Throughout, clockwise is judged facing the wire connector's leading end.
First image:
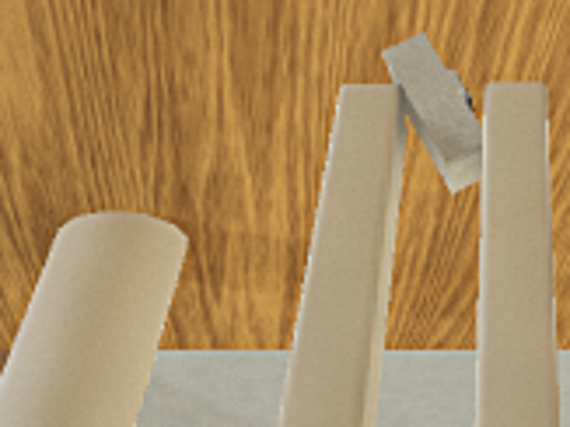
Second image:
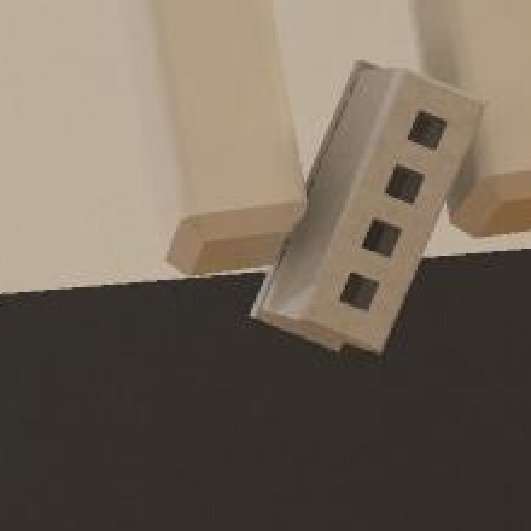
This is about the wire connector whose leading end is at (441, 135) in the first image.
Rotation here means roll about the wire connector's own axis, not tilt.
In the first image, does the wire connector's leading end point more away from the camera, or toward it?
Away
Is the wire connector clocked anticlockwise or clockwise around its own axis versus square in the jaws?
Clockwise
